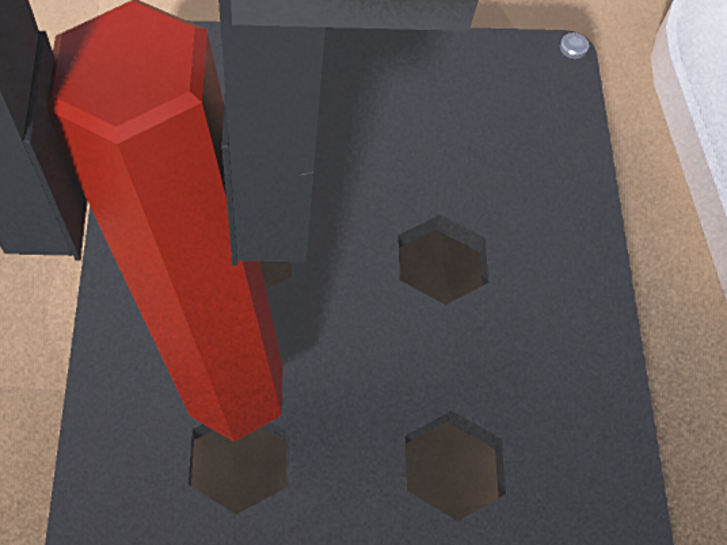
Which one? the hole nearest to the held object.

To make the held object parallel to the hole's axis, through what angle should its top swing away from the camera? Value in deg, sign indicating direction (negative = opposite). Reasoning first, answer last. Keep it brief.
If it were straight, the held object would be seen about 20° from end-on
It's seen about 22° from end-on
Its top leans 22 - 20 = 2° away from the camera, so its tip points toward the camera
=> -2
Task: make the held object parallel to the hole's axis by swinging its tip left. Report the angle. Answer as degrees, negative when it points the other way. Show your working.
Tip at (237, 392)
50 mm back along its center line: (194, 265)
If it were straight, that would be at (228, 267)
The difference has a component of 34.7 px left
At about 7.19 px/mm, that's 34.7 / 7.19 = 4.8 mm
Its top leans asin(4.8 / 50) = 6° that way, so its tip points right
=> 6
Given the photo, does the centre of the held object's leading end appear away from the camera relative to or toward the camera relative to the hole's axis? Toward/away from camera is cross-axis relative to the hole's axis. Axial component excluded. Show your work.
Tip at (237, 392), hole at (238, 458)
Gap along the axis ≈ 22.0 mm
Pushed straight in, it lands at (240, 431)
Its miss has a component of 26.4 px away from the camera
Scale that way ≈ 4.97 px/mm
Offset = 26.4 / 4.97 = 5.3 mm
=> away
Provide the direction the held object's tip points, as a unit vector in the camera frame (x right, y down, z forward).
[0.09, 0.50, 0.86]
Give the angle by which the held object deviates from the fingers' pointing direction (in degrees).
8
